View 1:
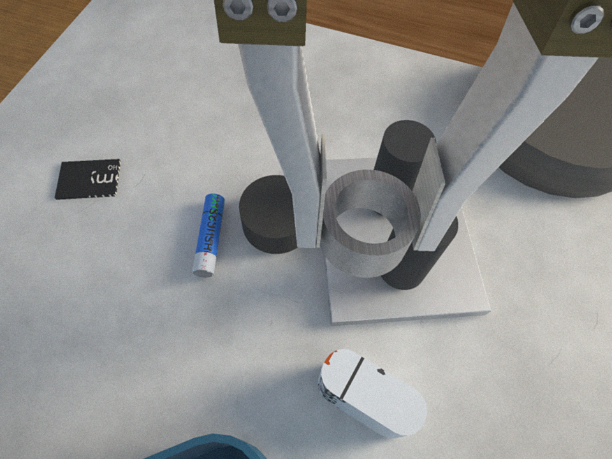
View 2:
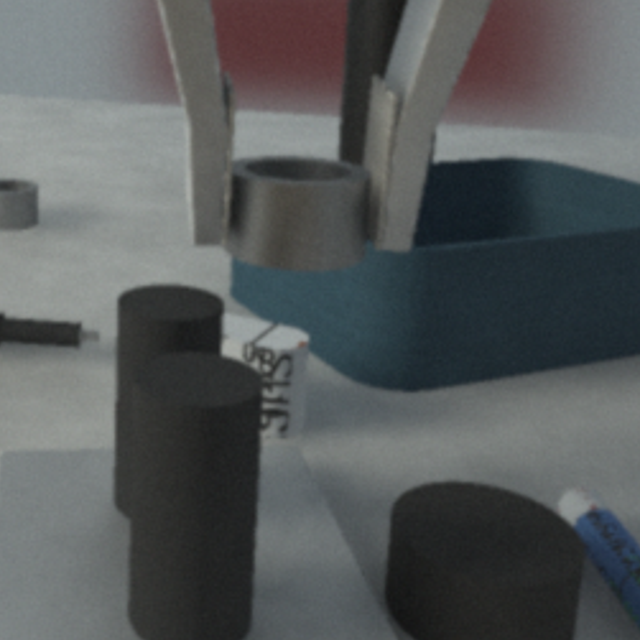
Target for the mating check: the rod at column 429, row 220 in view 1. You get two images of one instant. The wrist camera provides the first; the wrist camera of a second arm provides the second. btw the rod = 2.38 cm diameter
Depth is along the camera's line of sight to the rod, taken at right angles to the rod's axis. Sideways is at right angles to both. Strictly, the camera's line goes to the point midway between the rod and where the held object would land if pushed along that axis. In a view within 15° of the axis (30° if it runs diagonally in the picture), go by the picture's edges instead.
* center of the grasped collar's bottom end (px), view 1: (362, 236)
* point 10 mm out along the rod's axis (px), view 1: (436, 208)
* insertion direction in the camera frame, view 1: [-0.04, 0.46, 0.89]
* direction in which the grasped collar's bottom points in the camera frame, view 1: [-0.04, 0.46, 0.89]
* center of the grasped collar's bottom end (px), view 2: (293, 250)
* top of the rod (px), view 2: (170, 301)
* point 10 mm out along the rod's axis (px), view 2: (171, 258)
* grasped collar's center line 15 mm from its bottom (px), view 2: (296, 187)
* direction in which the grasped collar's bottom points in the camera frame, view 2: [-0.02, 0.98, 0.20]
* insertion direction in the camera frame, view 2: [-0.02, 0.98, 0.20]
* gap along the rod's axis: 8.9 mm
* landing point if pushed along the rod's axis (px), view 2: (290, 286)
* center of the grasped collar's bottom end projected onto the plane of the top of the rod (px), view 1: (359, 246)
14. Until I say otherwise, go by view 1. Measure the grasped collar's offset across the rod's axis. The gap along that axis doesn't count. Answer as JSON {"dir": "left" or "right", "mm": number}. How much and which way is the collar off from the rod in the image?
{"dir": "left", "mm": 20.3}
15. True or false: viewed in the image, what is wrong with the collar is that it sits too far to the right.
False
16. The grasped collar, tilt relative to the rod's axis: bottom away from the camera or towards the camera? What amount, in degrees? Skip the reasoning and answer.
0.0°
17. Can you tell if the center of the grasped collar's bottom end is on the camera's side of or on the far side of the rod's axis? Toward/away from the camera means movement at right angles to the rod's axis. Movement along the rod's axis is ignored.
camera's side
